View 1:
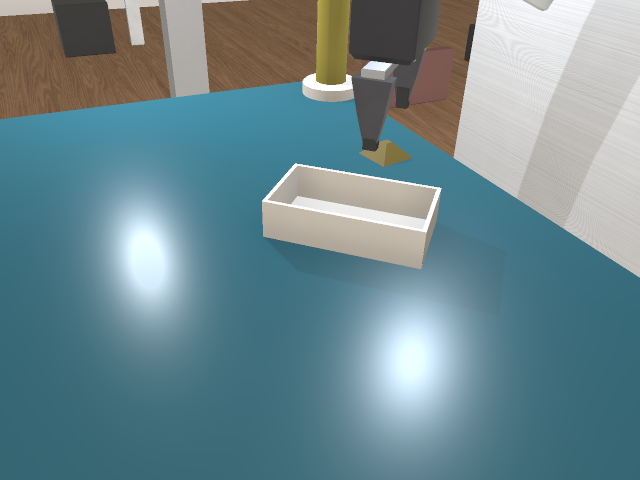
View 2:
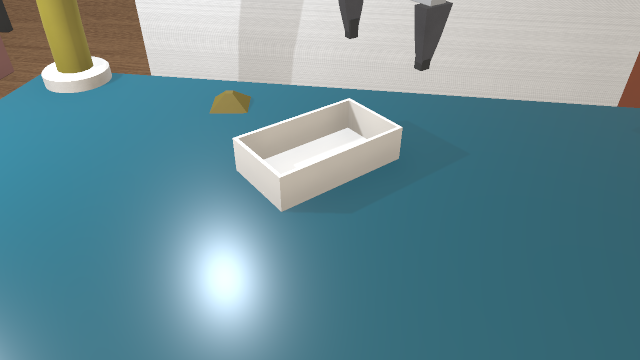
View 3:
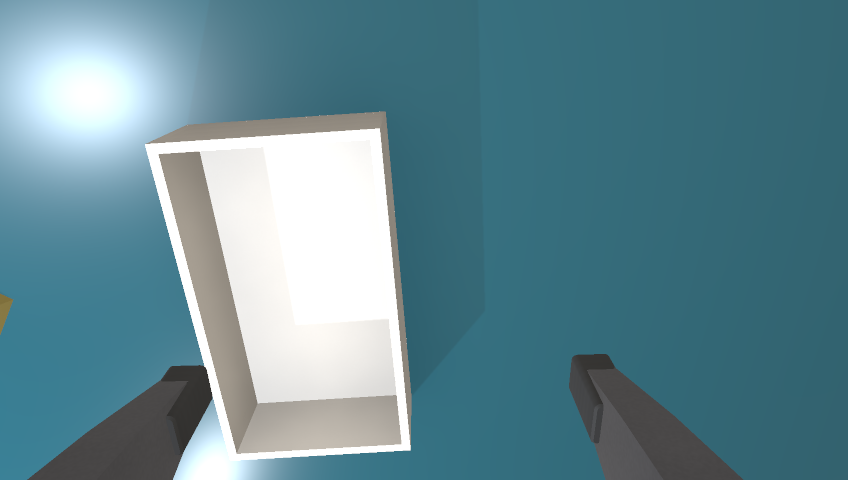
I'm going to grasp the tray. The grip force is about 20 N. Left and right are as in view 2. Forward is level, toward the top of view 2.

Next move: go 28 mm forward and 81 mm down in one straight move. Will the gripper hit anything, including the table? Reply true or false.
false
